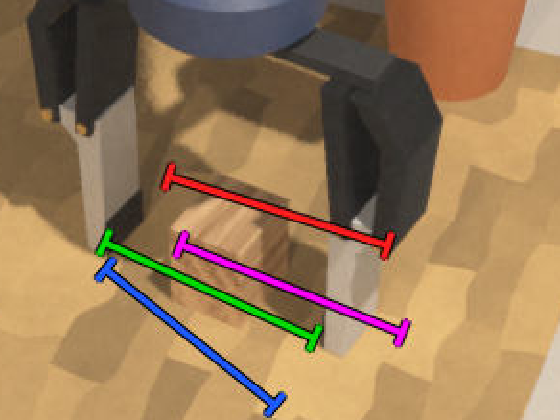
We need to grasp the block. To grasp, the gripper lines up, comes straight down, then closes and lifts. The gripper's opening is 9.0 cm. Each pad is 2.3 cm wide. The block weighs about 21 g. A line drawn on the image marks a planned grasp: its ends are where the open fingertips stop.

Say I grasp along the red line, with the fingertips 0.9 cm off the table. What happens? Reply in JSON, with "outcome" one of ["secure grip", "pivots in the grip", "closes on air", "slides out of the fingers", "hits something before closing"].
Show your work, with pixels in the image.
Open fingertips: (168, 176) and (387, 245)
Way in: clear.
Between the pads: nothing. They close 0.6 cm to the side of it.
Answer: {"outcome": "closes on air"}
